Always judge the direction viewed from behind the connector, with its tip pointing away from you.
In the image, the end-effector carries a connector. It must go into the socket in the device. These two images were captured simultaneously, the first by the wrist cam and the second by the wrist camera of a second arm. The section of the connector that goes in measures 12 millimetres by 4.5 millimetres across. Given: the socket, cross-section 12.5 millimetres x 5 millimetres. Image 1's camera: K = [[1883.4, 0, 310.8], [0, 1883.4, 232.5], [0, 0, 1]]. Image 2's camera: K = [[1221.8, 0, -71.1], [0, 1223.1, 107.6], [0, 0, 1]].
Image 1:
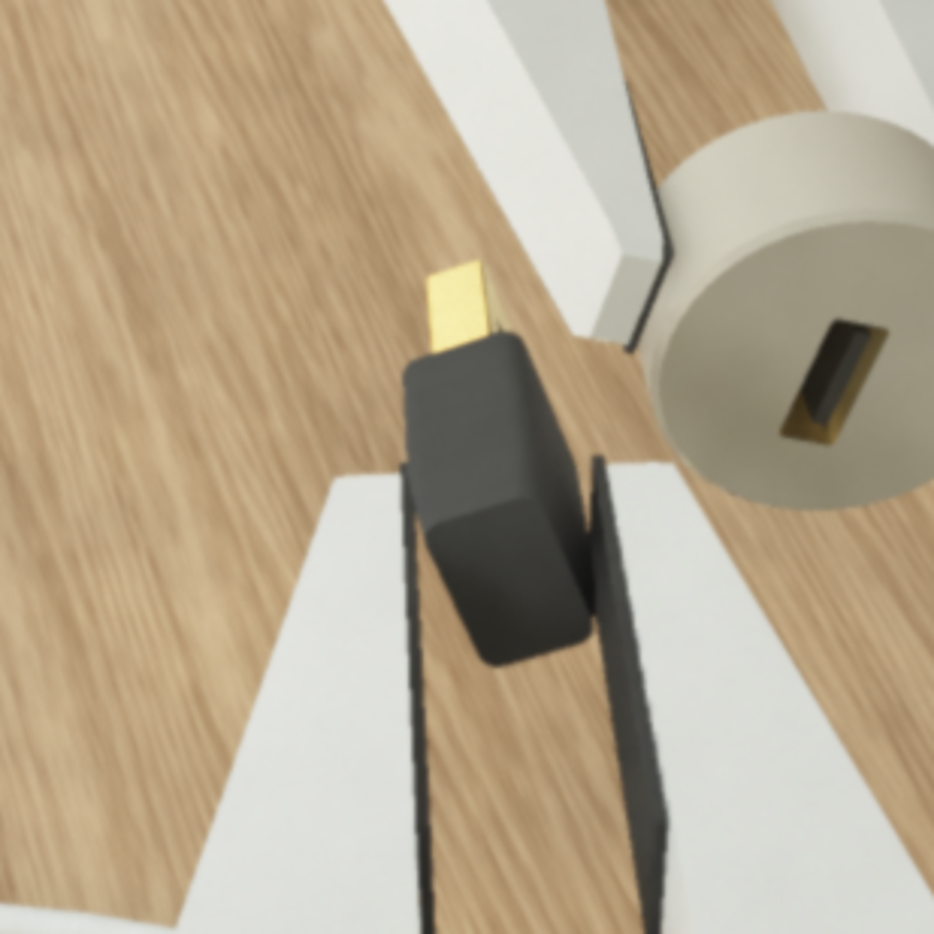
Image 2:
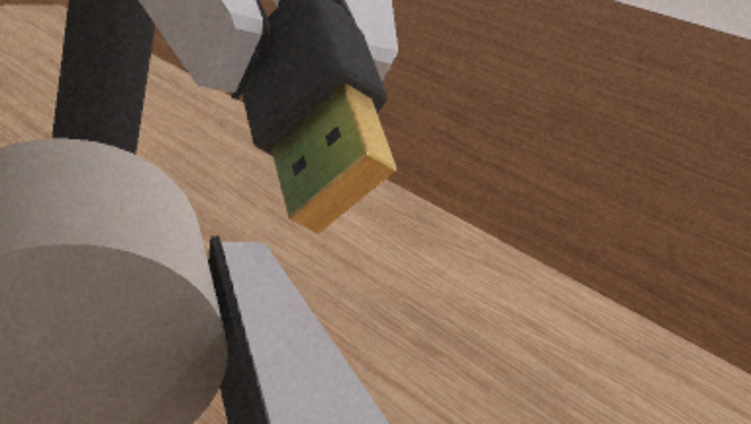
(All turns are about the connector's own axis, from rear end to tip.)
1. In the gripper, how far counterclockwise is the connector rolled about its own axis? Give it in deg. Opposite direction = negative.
19
